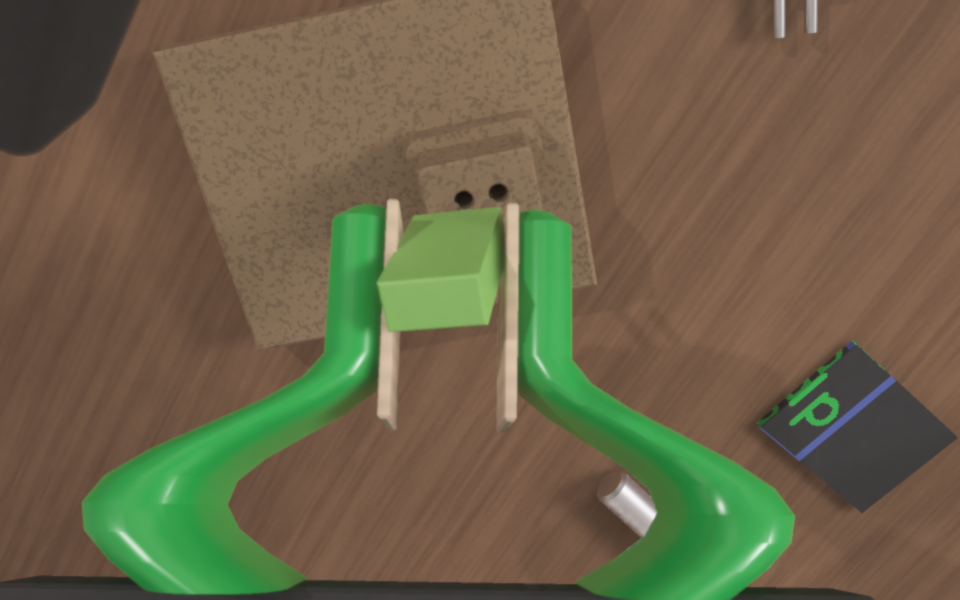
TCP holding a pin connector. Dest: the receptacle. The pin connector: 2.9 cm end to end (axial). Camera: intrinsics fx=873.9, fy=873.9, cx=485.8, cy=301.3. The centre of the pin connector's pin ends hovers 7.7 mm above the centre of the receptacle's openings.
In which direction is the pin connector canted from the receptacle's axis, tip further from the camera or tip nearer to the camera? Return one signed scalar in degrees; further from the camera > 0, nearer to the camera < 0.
-3

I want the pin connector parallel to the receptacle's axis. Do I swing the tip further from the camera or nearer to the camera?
Further

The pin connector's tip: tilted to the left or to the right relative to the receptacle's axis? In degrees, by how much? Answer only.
Right, 9°

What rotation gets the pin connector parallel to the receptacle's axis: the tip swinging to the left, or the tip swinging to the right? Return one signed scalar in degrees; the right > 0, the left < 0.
-9

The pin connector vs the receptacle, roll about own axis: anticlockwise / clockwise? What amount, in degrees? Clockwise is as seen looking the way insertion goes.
Clockwise, 3°

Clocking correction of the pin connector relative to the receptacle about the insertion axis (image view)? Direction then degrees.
CCW 3 deg

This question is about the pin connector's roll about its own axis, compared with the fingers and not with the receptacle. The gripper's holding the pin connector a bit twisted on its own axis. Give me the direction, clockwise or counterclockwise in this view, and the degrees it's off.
Counterclockwise, 11°

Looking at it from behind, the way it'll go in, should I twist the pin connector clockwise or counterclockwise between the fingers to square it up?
clockwise

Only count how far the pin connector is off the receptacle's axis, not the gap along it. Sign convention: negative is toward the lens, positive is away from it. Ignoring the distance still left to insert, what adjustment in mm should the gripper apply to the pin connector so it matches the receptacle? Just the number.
1.2

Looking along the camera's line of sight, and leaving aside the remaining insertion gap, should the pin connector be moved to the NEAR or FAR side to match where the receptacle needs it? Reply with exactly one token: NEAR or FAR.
FAR

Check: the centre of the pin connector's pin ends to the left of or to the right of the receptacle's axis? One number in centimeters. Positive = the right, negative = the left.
-0.14

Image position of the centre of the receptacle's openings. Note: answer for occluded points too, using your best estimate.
(481,197)

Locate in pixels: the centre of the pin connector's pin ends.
(471,207)

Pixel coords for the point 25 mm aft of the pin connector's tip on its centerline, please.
(438,288)

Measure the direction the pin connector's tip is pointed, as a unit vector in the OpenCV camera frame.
[0.13, -0.46, 0.88]

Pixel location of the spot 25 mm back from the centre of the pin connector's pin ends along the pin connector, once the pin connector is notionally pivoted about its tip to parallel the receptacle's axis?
(473,278)

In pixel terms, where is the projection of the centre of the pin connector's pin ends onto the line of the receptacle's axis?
(482,214)

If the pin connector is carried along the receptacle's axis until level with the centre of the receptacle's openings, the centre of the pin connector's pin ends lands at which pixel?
(470,190)
